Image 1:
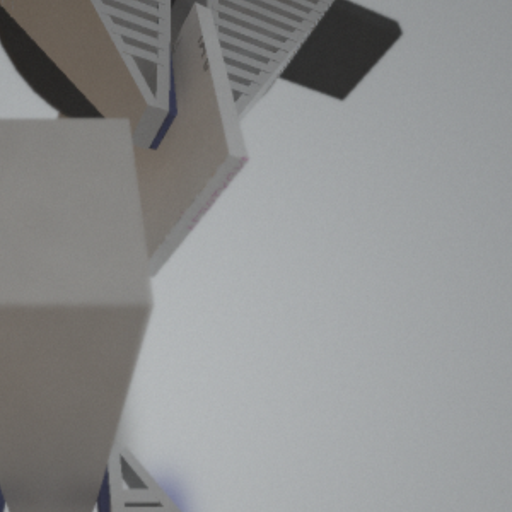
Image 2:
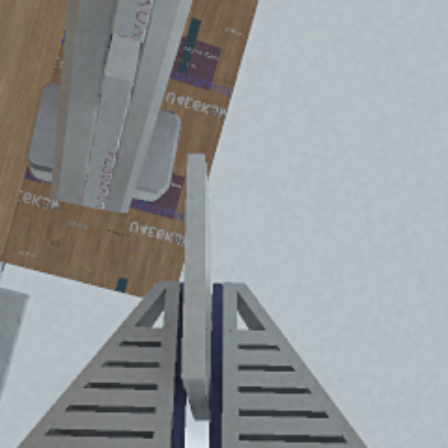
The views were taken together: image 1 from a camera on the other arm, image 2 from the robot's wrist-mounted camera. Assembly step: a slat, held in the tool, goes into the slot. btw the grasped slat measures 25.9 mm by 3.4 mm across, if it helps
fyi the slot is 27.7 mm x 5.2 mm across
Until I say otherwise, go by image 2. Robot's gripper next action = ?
Roll the slat 20 degrees clockwise, as seen from its back end. Move the slat 21.5 mm to the left and 2.1 mm nearer to the camera. Then slide it straight in.

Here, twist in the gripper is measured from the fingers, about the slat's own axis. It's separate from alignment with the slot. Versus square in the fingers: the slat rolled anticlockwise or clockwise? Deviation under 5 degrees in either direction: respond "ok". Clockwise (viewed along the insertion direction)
ok
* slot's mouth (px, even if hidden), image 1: (53,241)
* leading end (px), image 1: (185,225)
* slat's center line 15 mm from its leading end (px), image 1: (177,165)
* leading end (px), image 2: (200,193)
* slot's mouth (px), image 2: (102,158)
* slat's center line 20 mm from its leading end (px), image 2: (199,276)
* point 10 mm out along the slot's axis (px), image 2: (94,195)
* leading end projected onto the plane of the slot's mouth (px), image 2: (200,177)
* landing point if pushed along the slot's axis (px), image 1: (189,245)

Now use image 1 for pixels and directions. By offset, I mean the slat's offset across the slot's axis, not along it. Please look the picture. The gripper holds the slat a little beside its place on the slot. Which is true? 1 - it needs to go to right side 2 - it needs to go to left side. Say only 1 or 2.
2

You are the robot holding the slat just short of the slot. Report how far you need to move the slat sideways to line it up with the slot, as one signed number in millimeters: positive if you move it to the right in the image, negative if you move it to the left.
-21.0 mm
